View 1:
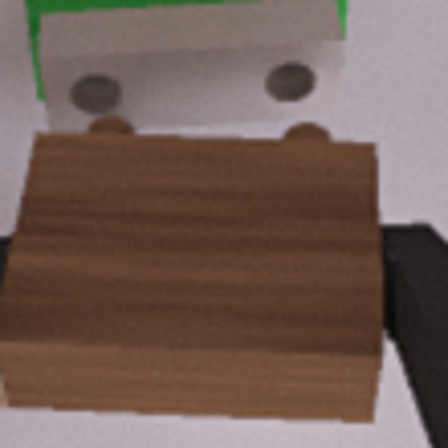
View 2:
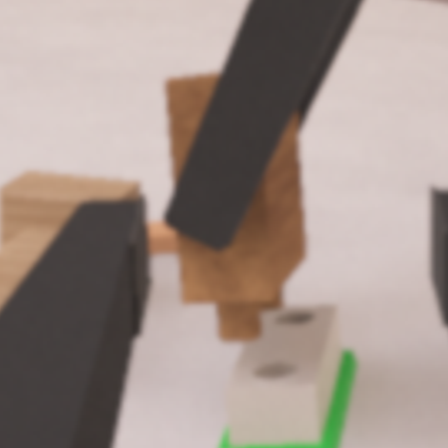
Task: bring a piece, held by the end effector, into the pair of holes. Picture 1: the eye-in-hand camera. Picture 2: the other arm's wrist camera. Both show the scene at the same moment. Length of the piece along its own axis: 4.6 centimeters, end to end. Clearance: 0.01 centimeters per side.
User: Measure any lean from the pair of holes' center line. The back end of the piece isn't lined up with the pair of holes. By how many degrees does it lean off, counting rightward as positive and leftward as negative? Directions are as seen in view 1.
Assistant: -7.7°

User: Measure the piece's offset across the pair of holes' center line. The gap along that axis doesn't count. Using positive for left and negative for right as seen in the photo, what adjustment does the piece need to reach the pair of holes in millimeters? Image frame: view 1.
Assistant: +2 mm

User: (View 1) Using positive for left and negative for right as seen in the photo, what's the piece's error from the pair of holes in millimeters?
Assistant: -2 mm

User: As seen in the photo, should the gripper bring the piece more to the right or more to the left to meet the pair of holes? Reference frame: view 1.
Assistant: It should bring it more to the left.

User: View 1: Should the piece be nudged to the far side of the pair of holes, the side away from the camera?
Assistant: No

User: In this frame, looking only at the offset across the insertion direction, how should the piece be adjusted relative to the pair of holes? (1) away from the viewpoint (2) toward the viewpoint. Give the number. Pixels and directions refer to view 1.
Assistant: 2

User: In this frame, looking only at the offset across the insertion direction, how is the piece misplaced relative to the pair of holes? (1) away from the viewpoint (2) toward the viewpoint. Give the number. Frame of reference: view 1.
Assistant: 1
